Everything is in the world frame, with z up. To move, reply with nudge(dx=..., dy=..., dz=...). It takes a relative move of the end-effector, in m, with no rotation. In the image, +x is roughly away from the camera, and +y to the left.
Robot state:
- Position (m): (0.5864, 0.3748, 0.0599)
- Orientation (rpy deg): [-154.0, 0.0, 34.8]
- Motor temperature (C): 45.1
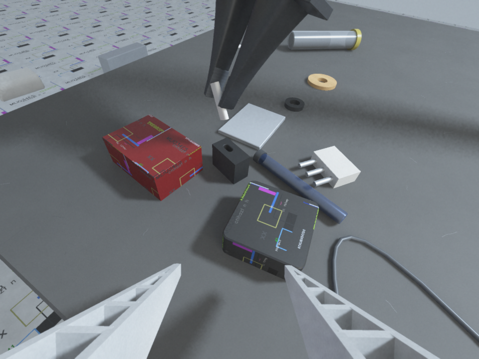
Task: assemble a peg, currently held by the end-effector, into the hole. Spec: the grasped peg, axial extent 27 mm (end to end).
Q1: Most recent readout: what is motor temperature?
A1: 45.1 C

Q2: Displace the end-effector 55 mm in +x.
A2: nudge(dx=0.0550, dy=0.0000, dz=0.0000)
